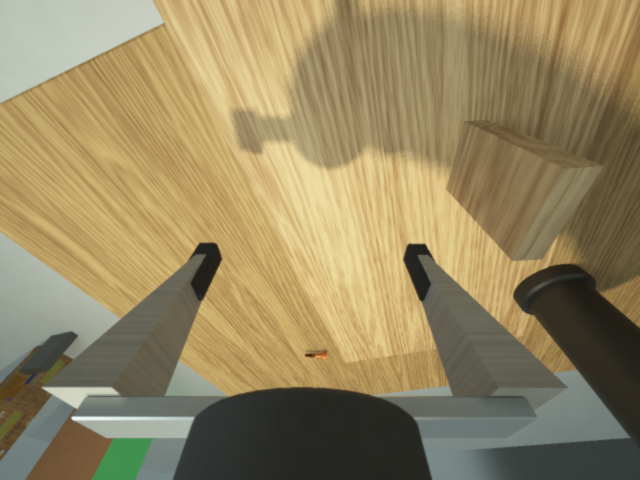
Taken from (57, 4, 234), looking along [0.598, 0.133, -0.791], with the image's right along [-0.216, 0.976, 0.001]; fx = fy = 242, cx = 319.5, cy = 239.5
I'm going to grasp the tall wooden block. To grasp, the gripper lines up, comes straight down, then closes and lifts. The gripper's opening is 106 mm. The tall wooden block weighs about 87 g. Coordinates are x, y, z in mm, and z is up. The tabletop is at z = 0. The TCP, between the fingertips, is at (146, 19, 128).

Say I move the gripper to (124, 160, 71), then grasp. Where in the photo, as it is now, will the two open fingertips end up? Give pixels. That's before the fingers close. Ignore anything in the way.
(429, 212) and (564, 213)

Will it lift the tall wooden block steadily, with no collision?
Yes.

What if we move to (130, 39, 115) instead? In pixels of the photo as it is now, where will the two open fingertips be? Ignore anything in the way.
(261, 221) and (442, 222)

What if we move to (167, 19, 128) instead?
(221, 276) and (390, 276)

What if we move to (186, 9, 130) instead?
(205, 295) and (365, 295)

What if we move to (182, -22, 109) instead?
(170, 262) and (321, 262)

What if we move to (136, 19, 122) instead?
(222, 231) and (410, 231)

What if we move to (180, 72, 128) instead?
(301, 300) and (455, 300)

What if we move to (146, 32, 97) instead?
(254, 225) and (409, 225)
